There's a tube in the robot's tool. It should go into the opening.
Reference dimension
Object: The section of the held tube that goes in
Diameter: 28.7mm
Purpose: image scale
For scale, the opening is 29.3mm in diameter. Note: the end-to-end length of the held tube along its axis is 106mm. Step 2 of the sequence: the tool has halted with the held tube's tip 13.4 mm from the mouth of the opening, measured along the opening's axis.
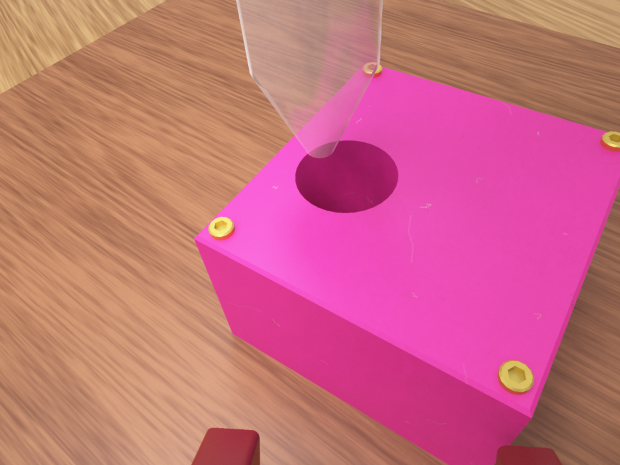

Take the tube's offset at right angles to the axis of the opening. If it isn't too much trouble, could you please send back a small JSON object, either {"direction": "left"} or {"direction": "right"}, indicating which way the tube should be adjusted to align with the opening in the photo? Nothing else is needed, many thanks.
{"direction": "right"}

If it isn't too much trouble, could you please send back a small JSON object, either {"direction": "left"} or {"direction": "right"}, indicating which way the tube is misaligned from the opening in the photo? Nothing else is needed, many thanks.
{"direction": "left"}

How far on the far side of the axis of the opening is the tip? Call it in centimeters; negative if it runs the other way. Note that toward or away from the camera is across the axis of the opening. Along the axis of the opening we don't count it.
-0.38

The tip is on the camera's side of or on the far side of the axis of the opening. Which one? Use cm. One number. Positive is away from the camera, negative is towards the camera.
-0.38
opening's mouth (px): [346, 174]
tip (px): [320, 148]
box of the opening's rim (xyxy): [295, 140, 398, 212]
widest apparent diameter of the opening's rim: 103 px
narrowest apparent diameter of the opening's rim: 72 px
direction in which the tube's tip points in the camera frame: [0.07, 0.63, 0.77]
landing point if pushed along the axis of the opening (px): [323, 185]
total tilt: 0 deg
